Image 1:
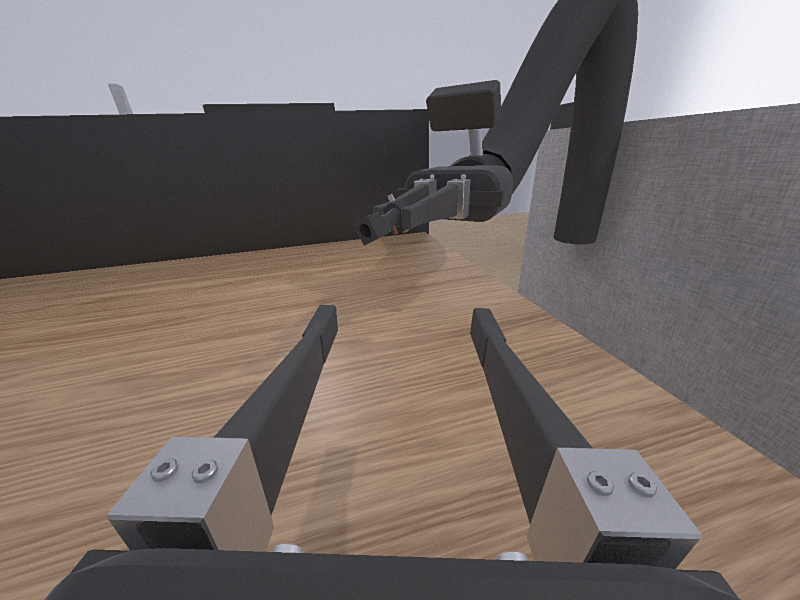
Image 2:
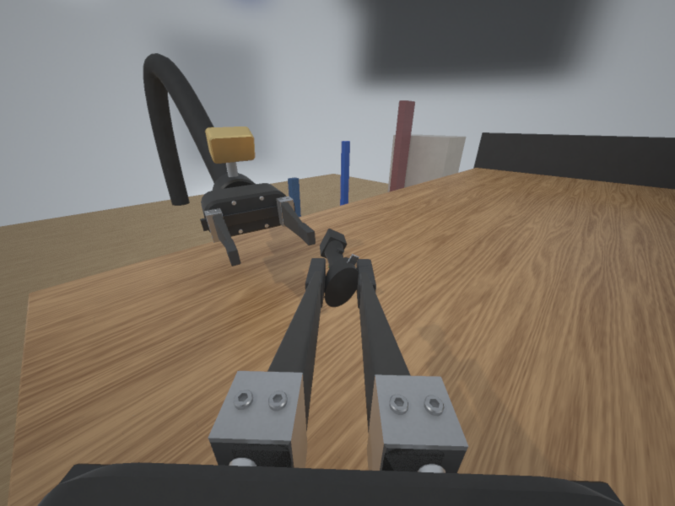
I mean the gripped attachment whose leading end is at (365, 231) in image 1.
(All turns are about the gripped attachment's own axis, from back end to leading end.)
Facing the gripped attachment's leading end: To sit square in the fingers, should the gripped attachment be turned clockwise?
yes

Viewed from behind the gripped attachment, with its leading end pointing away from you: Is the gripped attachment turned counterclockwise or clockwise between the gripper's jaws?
clockwise

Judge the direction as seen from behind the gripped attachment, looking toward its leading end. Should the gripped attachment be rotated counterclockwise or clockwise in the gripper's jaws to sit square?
counterclockwise

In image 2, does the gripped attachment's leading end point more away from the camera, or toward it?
away

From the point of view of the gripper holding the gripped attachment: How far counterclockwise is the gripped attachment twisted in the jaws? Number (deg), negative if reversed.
-26
